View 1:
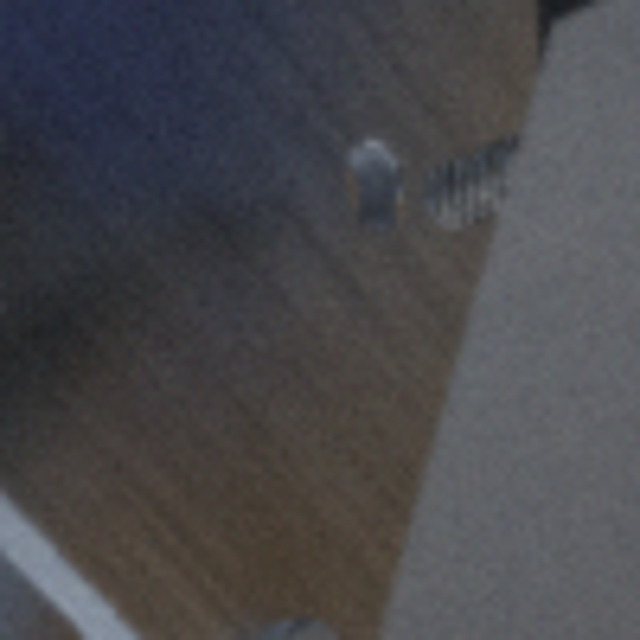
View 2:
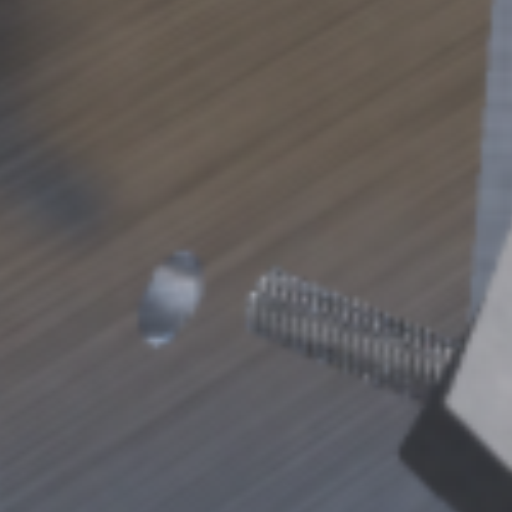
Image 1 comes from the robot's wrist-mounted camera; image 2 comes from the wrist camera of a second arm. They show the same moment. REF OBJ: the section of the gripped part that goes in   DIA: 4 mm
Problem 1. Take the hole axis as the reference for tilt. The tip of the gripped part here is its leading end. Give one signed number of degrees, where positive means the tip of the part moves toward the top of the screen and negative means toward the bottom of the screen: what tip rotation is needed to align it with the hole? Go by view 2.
3.3
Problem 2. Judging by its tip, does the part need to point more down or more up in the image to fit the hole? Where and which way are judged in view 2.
up
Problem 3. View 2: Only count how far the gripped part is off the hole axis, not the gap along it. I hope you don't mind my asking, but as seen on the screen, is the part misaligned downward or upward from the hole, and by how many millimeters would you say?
Upward, 2 mm
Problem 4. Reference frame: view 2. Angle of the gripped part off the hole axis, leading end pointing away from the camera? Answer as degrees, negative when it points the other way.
-8.4
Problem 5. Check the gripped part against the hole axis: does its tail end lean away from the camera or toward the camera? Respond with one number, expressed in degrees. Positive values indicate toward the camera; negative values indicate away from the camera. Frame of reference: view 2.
-8.4
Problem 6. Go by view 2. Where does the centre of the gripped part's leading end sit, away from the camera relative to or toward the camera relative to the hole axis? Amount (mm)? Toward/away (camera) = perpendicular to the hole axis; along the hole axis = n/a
Toward, 2 mm
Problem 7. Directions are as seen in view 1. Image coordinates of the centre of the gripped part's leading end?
(445, 199)
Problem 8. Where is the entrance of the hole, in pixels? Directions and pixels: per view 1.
(375, 187)
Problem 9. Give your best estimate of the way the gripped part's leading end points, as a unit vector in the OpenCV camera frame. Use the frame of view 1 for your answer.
[-0.72, 0.34, 0.61]
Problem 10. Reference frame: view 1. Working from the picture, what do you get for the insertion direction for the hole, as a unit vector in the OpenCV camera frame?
[-0.79, 0.20, 0.58]
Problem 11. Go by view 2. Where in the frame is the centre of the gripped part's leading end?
(262, 299)
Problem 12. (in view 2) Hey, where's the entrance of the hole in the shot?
(171, 298)
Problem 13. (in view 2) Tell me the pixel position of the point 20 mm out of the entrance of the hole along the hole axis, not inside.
(445, 435)
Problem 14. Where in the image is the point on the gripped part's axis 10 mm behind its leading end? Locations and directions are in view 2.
(416, 364)
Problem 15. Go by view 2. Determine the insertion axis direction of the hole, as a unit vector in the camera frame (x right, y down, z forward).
[-0.75, -0.46, 0.47]
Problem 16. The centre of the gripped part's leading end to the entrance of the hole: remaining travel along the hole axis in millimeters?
7 mm
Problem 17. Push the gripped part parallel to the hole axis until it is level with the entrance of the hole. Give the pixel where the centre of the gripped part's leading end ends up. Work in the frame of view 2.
(173, 256)
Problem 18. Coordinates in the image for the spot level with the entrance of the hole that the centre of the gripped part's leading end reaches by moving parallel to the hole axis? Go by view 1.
(359, 217)
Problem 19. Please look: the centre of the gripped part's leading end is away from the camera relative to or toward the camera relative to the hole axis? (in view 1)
Toward
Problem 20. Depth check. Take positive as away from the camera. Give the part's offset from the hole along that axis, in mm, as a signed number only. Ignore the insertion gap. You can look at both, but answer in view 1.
-2
